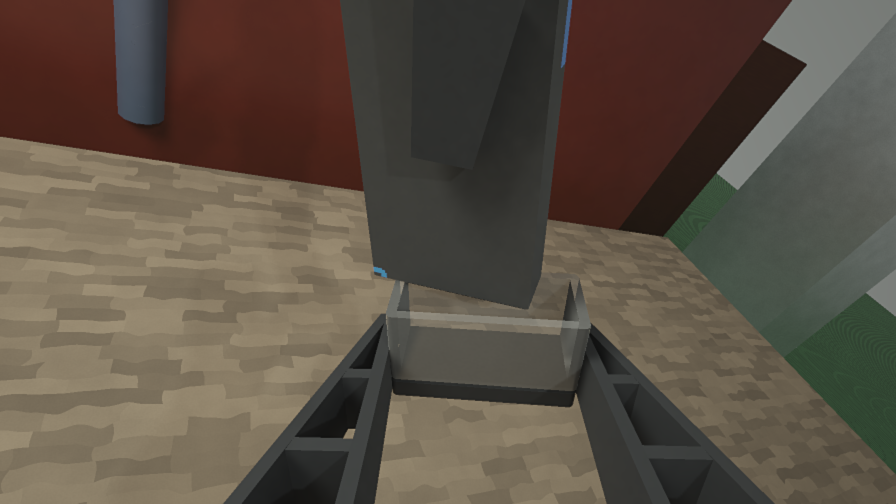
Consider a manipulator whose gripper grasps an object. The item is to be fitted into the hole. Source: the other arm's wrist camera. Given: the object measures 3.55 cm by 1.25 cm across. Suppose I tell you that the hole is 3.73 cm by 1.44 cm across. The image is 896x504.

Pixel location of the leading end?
[457, 277]

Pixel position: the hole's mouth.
[487, 294]

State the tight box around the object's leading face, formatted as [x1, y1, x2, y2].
[379, 251, 536, 309]

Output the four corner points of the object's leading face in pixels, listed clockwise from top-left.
[400, 251], [536, 279], [525, 309], [379, 276]

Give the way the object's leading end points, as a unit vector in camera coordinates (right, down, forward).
[0.02, 0.84, 0.55]

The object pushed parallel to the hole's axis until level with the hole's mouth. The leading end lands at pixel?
[457, 279]

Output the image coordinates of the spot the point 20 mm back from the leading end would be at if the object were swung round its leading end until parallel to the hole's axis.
[458, 198]

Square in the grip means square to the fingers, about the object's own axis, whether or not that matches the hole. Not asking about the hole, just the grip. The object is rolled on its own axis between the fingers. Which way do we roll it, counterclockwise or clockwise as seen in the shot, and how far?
Counterclockwise, 16°

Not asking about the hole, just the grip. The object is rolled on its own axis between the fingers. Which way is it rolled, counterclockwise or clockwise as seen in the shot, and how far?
Clockwise, 16°

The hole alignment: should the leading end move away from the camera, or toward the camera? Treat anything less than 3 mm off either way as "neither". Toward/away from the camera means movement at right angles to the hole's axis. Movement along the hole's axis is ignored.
Toward

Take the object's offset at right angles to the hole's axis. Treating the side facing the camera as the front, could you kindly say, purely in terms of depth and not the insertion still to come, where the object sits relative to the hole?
Behind it

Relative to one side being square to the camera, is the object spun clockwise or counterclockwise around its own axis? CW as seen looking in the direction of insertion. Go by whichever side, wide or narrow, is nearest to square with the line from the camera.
Clockwise

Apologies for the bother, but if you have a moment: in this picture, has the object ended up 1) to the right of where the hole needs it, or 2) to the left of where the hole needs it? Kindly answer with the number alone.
2

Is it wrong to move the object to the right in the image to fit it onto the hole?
No

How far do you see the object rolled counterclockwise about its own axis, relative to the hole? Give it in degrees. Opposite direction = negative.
-16

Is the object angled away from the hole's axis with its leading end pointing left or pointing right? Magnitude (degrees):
Right, 1 degree
